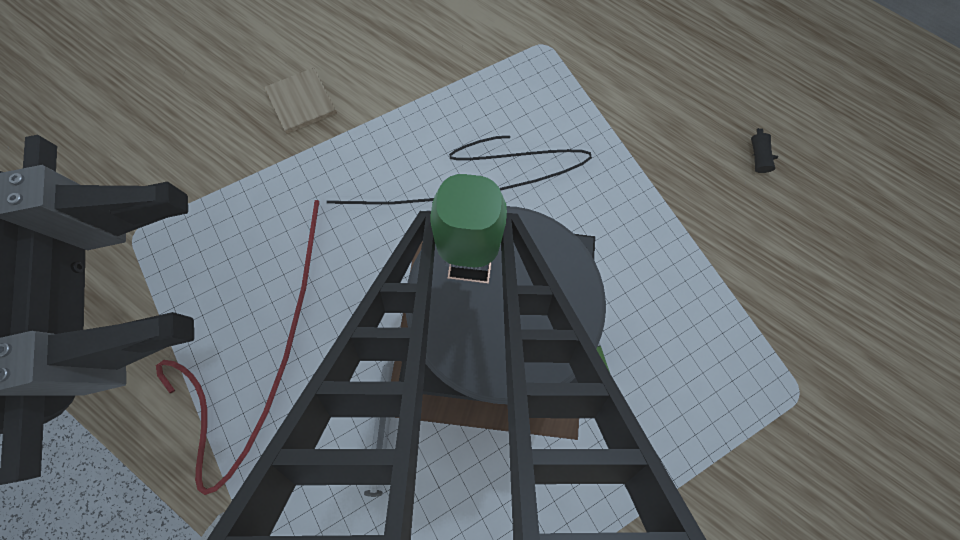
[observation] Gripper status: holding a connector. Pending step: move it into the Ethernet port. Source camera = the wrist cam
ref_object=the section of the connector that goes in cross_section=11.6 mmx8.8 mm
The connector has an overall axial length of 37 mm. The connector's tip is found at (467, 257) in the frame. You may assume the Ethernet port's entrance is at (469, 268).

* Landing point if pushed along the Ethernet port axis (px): (468, 274)
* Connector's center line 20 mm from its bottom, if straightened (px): (467, 231)
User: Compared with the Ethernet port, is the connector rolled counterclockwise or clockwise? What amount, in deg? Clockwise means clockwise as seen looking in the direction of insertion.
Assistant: 1° counterclockwise
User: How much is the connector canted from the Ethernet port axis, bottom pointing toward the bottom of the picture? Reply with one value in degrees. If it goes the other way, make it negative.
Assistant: 0
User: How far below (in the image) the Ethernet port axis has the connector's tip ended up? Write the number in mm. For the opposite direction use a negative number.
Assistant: 2
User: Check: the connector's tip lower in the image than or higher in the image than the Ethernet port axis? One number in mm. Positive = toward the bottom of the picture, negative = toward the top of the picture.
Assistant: 2
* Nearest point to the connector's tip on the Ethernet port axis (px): (469, 250)
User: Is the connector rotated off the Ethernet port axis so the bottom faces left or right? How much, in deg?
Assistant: 1° left
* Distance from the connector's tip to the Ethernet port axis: 2 mm
